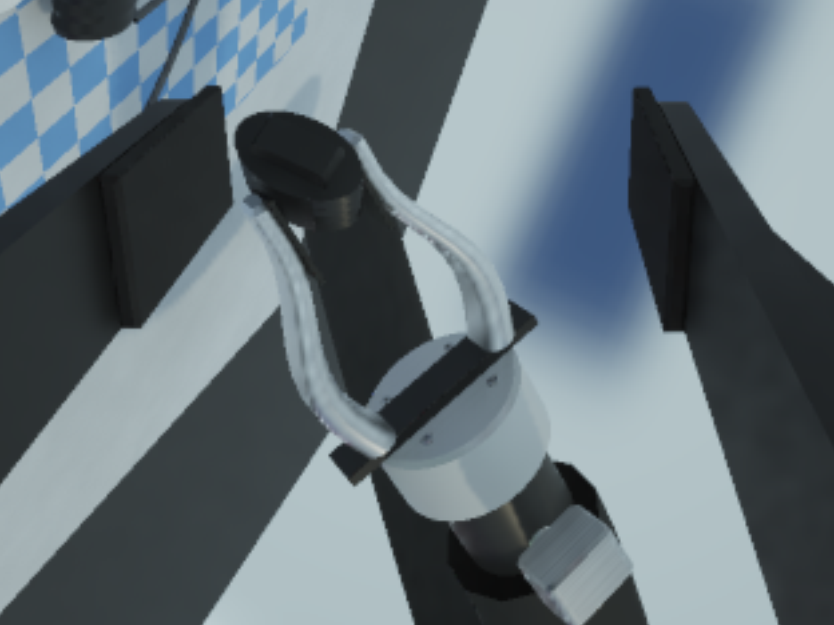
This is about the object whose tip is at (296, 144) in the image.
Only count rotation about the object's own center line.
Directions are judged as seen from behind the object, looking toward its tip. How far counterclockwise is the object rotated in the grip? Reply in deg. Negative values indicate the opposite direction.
-24
